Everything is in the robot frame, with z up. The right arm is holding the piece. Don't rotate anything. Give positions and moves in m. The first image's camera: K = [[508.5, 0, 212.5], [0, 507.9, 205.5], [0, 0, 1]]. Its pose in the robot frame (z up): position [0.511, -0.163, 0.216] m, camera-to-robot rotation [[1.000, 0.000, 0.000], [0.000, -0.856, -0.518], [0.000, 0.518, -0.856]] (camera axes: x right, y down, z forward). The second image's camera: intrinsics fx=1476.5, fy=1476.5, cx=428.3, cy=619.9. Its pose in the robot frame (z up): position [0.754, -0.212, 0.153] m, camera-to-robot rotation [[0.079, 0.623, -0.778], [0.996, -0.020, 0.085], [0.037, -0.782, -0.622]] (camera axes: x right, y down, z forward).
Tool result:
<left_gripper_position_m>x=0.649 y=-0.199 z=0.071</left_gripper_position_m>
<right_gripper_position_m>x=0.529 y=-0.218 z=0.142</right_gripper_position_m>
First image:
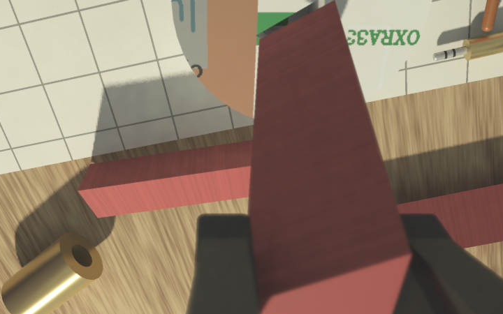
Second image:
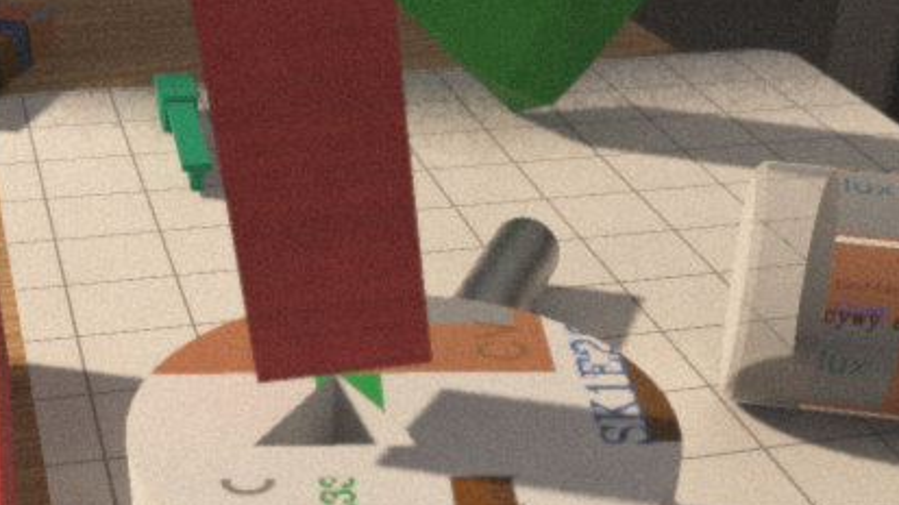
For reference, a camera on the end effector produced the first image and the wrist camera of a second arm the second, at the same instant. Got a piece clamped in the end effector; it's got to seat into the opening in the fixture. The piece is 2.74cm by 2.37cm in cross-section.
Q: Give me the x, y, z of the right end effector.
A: x=0.529 y=-0.218 z=0.142
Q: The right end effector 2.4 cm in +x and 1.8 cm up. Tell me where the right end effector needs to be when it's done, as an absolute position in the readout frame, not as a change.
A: x=0.553 y=-0.218 z=0.160
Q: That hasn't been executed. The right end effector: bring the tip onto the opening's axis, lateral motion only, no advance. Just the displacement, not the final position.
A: x=0.000 y=-0.001 z=0.000
